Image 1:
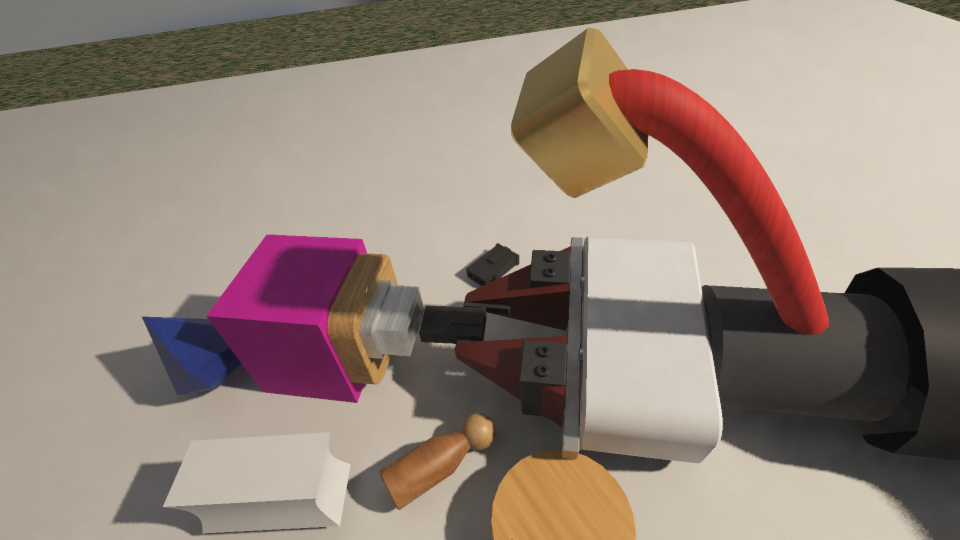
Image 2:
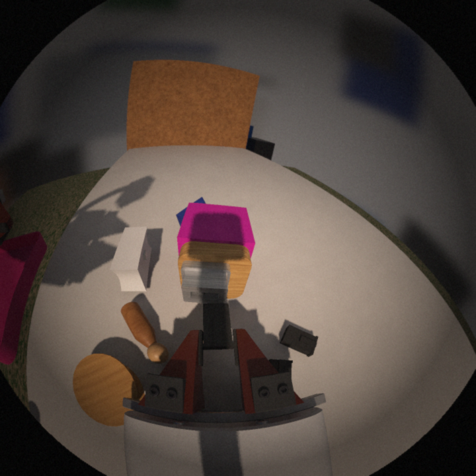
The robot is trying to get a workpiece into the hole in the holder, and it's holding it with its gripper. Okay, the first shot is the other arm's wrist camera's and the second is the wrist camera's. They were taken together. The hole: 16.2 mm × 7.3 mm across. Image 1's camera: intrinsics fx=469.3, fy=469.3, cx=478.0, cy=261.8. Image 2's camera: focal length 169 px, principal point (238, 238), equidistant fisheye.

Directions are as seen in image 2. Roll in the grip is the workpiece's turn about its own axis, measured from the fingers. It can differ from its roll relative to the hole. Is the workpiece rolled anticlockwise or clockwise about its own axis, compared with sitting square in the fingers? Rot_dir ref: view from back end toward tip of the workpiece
clockwise
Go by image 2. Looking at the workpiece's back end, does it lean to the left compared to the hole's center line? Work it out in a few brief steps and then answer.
Tip at (215, 305)
20 mm back along its center line: (217, 335)
If it were straight, that would be at (215, 335)
The difference has a component of 1.4 px to the right
At about 1.77 px/mm, that's 1.4 / 1.77 = 0.8 mm
Its back end leans asin(0.8 / 20) = 2° that way, so its tip points to the left
Final answer: no
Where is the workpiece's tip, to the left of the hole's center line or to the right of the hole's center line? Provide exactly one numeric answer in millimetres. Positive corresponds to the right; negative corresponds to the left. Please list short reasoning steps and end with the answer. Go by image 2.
Tip at (215, 305), hole at (204, 296)
Gap along the axis ≈ 0.6 mm
Pushed straight in, it lands at (215, 305)
Its miss has a component of 11.2 px to the right
Scale that way ≈ 1.66 px/mm
Offset = 11.2 / 1.66 = 6.7 mm
Final answer: +6.7
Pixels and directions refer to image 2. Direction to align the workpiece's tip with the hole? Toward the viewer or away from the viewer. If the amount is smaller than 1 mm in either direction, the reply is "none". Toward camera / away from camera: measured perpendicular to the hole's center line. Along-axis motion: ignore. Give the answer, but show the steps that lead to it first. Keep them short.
Image 2: tip at (215, 305), hole at (204, 296)
Image 1: tip at (423, 323), hole at (414, 321)
Let g be the gap along the axis, d the offset away from image 2's camera, and s the offset to the right in image 2
s ≈ 6.7 mm
In image 2 it looks 5.9 mm out along the axis: 0.85 g + 0.53 d - 0.02 s = 5.9
In image 1 it looks 0.8 mm across the axis (down is positive): 0.6 d - 0.8 s = 0.8
Solving: g = 0.7 mm, d = 10.3 mm
Final answer: toward
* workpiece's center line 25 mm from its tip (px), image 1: (478, 326)
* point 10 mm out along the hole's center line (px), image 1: (436, 322)
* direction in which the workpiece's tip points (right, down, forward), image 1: [-0.99, -0.03, 0.14]
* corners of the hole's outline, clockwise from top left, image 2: (190, 291), (218, 293), (218, 299), (190, 298)
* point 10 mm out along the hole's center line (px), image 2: (203, 311)
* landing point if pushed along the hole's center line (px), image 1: (422, 323)
